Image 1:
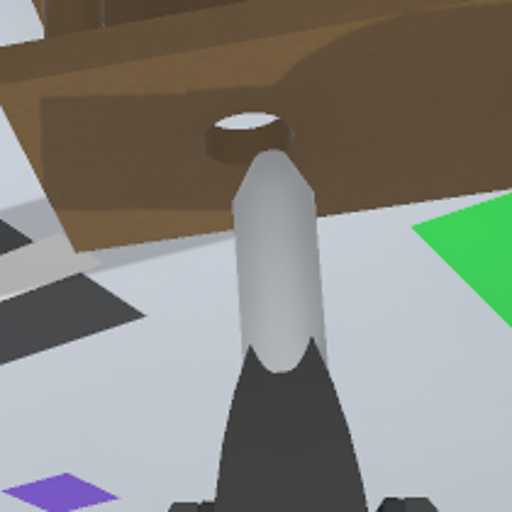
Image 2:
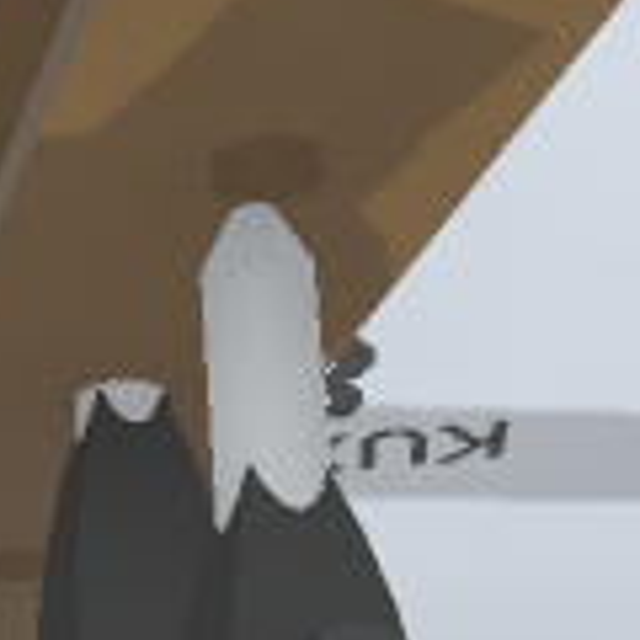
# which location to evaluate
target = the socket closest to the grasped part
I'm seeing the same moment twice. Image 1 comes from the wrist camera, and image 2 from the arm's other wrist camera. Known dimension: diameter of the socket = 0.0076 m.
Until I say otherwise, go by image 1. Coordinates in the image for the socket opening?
(247, 139)
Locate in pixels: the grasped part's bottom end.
(270, 159)
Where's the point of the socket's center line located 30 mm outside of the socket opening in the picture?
(269, 478)
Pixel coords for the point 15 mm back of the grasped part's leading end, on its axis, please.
(282, 323)
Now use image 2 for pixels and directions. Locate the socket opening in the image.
(266, 171)
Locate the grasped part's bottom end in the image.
(253, 215)
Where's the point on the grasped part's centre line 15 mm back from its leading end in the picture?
(270, 443)
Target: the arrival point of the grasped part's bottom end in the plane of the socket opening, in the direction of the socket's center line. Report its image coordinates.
(250, 187)
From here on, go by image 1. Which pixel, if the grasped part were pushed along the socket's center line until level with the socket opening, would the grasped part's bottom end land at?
(269, 138)
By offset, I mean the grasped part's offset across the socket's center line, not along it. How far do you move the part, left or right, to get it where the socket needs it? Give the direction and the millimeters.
1.8 mm left
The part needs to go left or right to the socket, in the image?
Left
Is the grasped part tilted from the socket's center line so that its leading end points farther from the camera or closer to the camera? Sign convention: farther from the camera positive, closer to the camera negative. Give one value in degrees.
0
